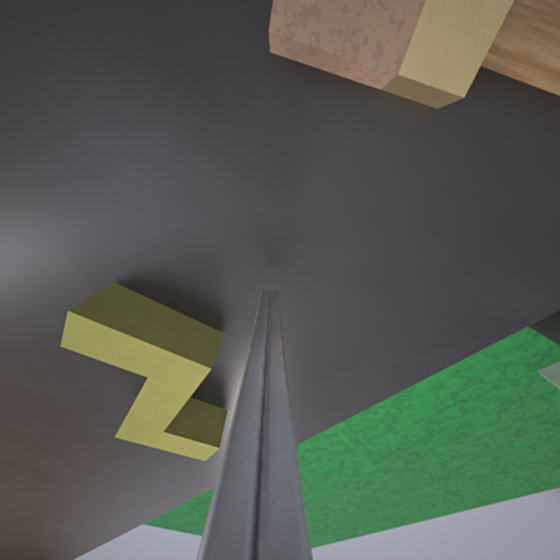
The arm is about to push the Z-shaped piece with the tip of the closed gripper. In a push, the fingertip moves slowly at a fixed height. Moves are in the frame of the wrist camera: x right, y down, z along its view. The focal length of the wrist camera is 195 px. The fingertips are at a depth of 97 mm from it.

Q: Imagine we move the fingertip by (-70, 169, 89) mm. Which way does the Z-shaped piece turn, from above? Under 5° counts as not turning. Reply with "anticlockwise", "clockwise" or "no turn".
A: clockwise
